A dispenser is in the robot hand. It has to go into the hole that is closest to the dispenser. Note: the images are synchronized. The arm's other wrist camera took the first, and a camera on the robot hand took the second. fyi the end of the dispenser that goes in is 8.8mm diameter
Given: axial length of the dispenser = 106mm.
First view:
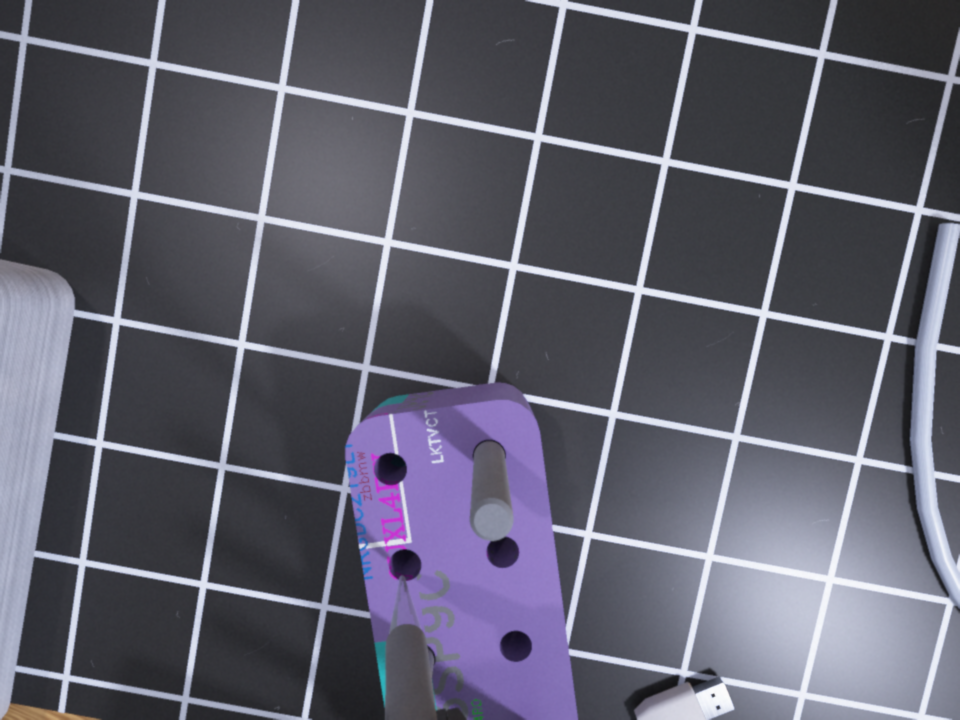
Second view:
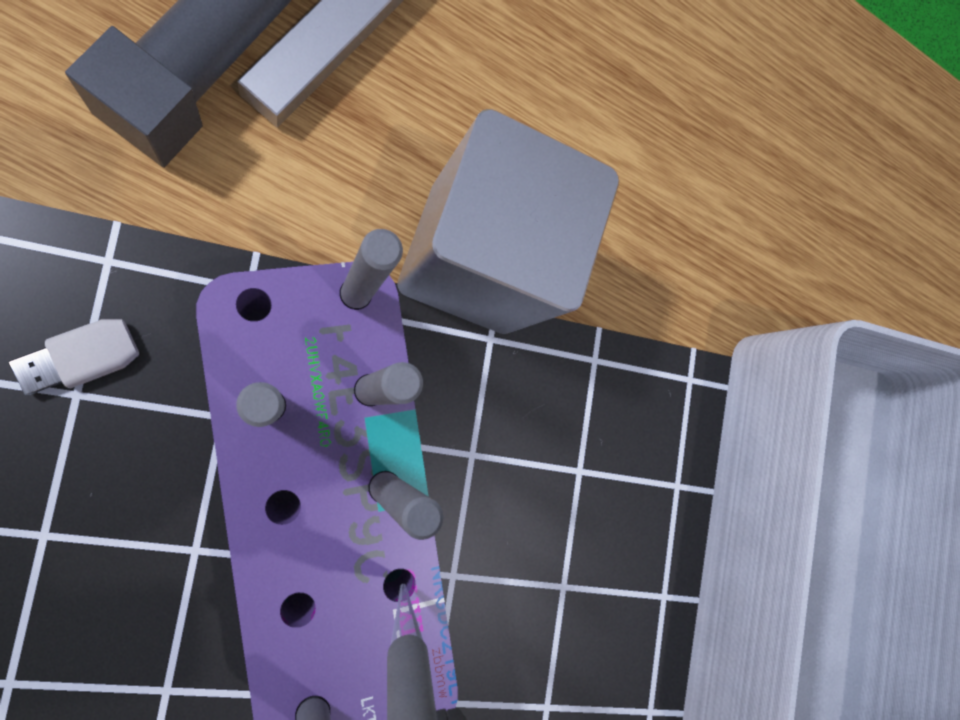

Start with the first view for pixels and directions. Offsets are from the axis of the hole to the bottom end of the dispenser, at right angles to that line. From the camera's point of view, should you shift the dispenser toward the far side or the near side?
The near side
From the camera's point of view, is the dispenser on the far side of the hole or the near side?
The far side
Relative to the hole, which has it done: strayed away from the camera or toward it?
away
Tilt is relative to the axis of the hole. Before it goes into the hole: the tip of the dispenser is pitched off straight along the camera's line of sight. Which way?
Away from the lens
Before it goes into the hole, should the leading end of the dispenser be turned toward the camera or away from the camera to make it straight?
toward
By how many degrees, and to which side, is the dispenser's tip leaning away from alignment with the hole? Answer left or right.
7 degrees, left
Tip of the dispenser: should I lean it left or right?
Right.
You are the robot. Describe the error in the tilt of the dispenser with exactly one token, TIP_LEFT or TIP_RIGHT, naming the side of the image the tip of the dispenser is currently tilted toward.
TIP_LEFT
